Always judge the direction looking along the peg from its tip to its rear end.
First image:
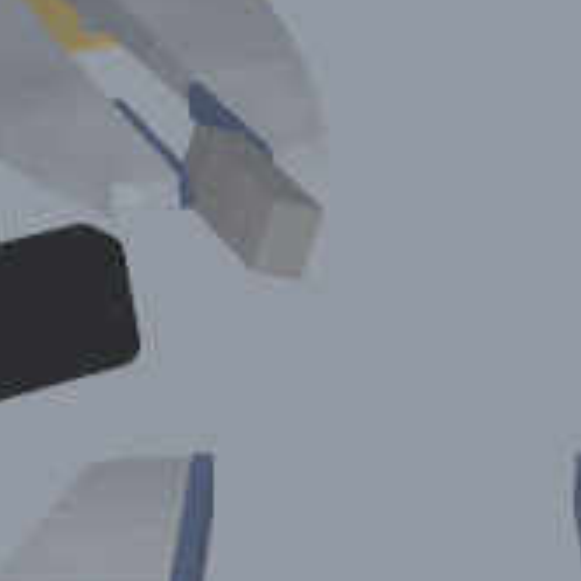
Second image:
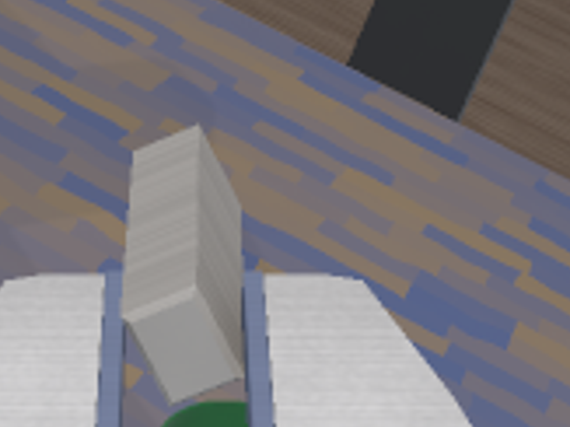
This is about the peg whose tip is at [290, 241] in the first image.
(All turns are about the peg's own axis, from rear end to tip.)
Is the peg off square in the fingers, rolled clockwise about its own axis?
yes
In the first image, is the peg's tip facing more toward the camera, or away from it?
toward
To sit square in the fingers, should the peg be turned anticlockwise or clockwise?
anticlockwise
